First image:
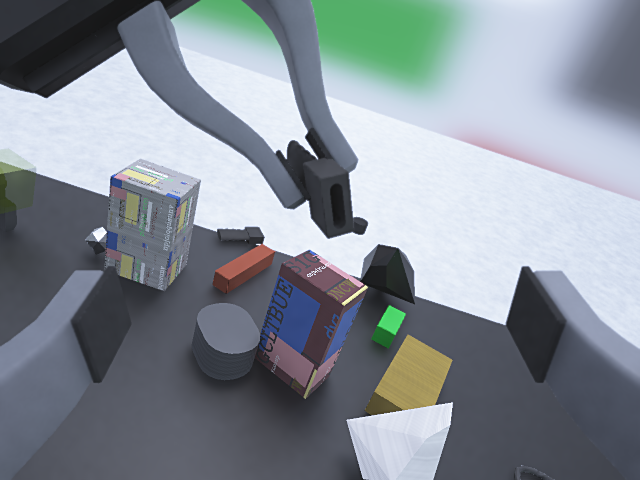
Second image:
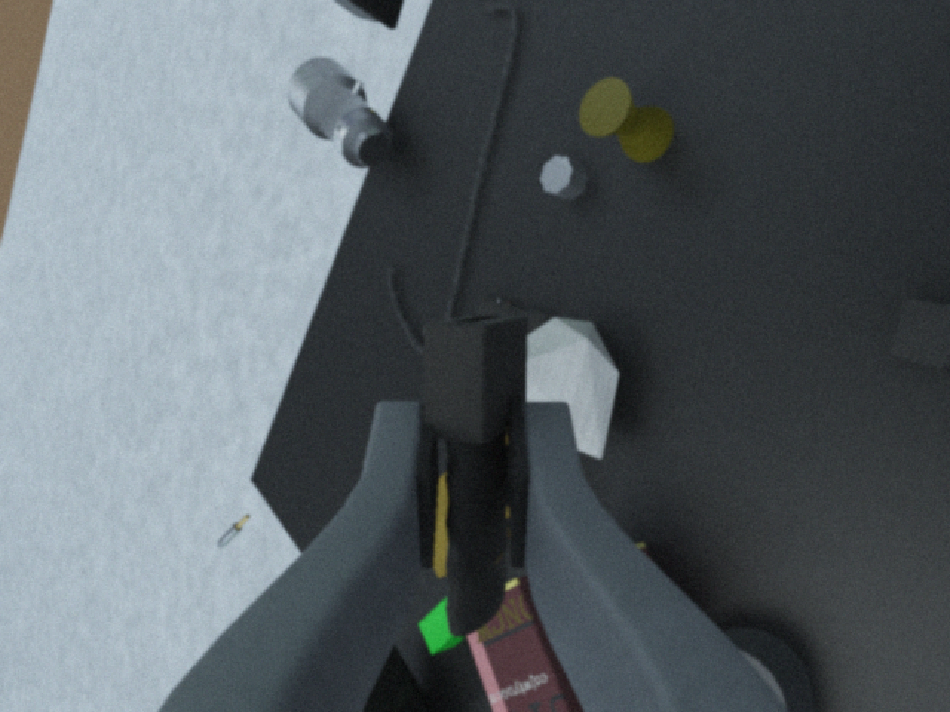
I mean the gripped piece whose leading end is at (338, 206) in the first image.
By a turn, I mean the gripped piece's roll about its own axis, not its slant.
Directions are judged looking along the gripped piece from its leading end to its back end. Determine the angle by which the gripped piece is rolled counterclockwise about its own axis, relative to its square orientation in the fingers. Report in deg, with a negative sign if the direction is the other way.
-21
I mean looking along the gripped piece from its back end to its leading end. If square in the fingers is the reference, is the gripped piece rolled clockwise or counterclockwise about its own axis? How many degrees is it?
21 deg counterclockwise
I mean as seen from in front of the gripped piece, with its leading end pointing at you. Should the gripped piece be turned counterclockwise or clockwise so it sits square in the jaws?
counterclockwise
